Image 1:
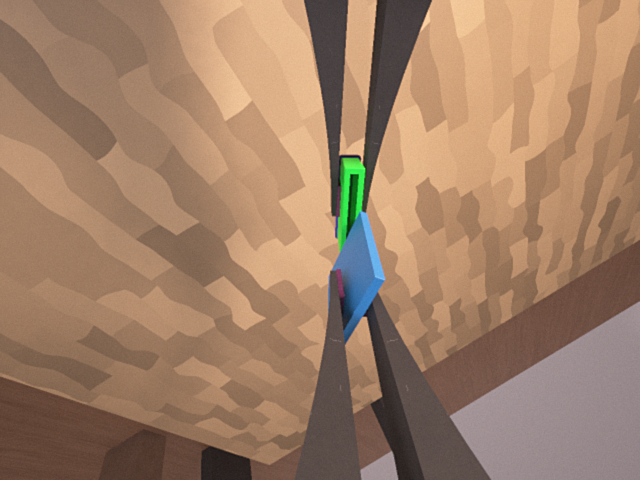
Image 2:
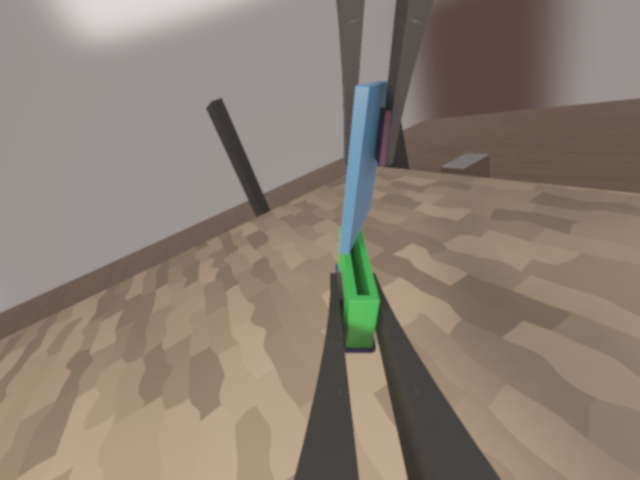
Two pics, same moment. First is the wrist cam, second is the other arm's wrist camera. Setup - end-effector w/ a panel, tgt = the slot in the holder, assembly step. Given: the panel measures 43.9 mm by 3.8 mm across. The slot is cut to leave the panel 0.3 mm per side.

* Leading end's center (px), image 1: [346, 246]
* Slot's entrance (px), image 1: [351, 216]
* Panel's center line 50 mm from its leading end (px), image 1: [352, 311]
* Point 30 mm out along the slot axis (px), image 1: [359, 243]
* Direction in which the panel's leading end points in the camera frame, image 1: [0.04, -0.48, 0.88]
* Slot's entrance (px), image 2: [356, 255]
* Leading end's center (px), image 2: [356, 227]
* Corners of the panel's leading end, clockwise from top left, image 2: [363, 207], [370, 208], [348, 255], [338, 252]
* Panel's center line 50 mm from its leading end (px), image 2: [373, 102]
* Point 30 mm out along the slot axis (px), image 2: [362, 184]
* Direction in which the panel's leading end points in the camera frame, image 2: [-0.04, 0.85, 0.53]
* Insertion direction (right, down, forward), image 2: [0.00, 0.84, 0.54]
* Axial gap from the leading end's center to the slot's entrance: 3.0 mm
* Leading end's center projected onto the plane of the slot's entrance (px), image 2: [356, 233]
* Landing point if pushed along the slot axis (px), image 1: [345, 244]

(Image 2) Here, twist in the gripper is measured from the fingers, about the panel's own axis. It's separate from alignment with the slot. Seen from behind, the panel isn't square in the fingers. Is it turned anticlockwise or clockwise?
clockwise

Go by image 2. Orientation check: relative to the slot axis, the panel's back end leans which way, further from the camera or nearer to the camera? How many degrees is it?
Further, 1°

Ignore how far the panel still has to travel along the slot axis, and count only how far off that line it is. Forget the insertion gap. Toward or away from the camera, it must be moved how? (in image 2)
Toward the camera

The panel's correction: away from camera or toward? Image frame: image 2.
Toward the camera.

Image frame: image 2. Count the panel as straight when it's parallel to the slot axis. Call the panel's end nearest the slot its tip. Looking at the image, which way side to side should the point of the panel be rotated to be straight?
Right

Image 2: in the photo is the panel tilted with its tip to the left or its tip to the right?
left

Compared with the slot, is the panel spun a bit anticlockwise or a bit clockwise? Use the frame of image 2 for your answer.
clockwise

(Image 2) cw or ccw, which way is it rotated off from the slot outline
cw

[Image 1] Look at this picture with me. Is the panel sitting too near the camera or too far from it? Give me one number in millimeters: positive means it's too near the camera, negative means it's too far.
-15.8 mm

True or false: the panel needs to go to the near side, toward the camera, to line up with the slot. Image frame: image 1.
True
